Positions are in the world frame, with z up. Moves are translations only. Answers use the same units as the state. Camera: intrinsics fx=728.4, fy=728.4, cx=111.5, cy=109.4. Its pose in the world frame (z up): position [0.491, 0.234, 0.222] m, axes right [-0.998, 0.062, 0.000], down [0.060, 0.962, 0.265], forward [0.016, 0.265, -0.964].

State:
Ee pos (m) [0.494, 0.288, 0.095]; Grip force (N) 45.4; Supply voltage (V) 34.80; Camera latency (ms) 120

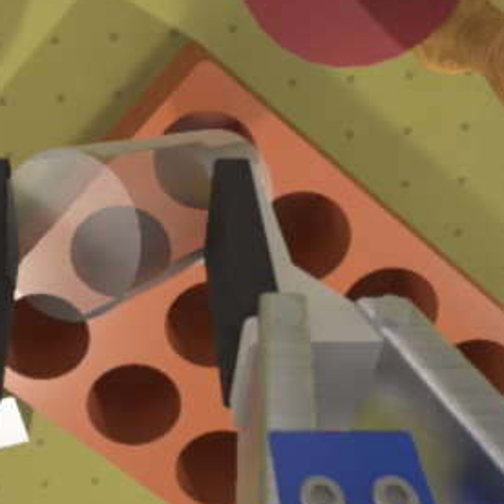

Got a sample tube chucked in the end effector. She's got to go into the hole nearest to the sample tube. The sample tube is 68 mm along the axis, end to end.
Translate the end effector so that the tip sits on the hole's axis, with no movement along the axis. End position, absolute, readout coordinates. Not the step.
[0.494, 0.290, 0.095]
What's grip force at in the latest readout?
45.4 N
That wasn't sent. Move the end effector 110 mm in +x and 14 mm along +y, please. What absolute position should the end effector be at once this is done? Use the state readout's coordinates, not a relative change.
[0.604, 0.302, 0.095]
